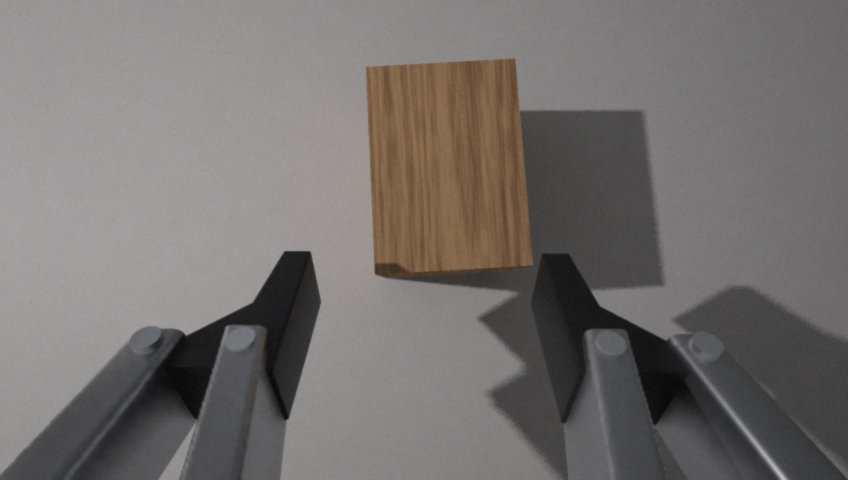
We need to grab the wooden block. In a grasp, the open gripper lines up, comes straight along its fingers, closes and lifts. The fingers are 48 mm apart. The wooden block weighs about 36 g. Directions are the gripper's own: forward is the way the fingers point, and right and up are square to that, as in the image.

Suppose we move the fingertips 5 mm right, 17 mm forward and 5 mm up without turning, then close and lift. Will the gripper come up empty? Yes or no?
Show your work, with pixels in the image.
Open fingertips: [347, 215] and [546, 217]
Their height above the table: 30 mm
Way in: clear.
The fingers overlap it by 9 mm from their tips.
Width at the pads: 37 mm
Once gripped, the pads press on it head-on.
Weight: about 36 g
Center of mass: [444, 179]
The pads can hold that.
Answer: No

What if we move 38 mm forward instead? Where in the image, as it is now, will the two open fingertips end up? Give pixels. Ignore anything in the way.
[343, 186] and [510, 188]

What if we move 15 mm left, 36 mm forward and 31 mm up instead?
[263, 79] and [463, 81]

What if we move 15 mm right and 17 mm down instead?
[390, 330] and [588, 332]
